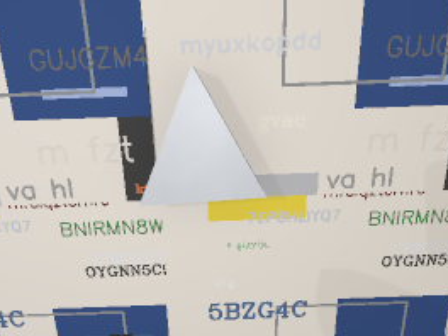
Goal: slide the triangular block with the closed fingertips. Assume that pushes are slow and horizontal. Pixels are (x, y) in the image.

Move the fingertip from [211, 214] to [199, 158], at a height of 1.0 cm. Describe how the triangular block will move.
It slides along with almost no turn.
